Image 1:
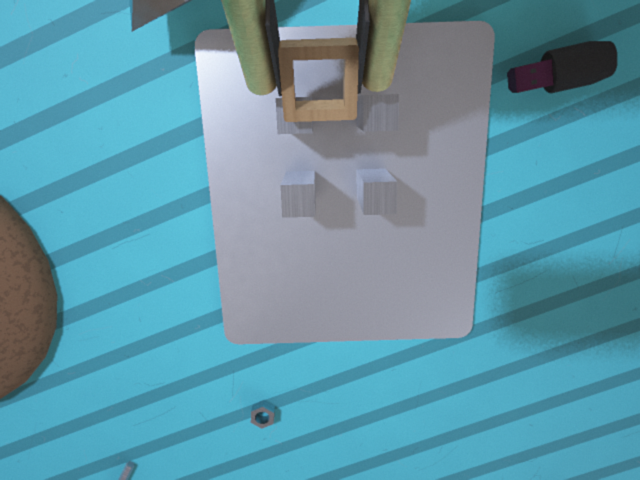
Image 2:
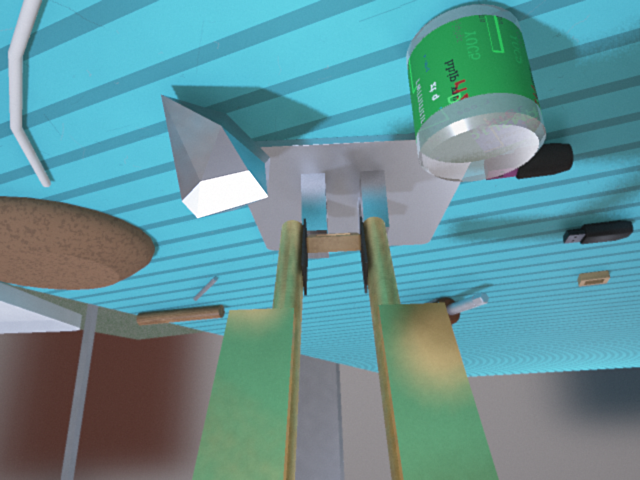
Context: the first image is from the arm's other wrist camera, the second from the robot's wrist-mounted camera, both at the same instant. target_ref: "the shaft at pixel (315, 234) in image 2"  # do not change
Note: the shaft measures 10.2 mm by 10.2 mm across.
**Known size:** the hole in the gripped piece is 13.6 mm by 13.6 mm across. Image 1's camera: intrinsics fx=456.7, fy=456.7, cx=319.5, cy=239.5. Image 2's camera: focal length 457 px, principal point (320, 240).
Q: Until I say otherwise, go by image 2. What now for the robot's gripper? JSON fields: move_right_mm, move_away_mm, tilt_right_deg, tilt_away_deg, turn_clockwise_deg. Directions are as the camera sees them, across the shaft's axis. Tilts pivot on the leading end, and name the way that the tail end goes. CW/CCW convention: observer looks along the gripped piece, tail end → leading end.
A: {"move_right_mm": -7.3, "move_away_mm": 10.4, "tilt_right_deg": -1, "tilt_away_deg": -24, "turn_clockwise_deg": 0}
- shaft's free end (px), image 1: (294, 115)
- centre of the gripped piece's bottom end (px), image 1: (318, 76)
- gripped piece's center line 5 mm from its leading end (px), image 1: (319, 84)
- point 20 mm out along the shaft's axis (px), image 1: (290, 118)
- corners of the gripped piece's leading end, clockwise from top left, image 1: (278, 39), (356, 36), (354, 110), (284, 112)
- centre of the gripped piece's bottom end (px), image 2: (333, 234)
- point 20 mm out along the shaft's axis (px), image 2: (316, 281)
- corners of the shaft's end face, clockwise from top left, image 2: (301, 230), (327, 229), (327, 238), (303, 239)
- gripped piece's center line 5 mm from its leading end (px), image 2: (333, 247)
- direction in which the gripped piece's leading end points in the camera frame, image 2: [-0.05, -1.00, -0.05]
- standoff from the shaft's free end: 4.3 mm
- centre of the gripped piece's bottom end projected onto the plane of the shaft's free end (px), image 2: (332, 224)
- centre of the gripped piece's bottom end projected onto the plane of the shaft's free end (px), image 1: (318, 77)
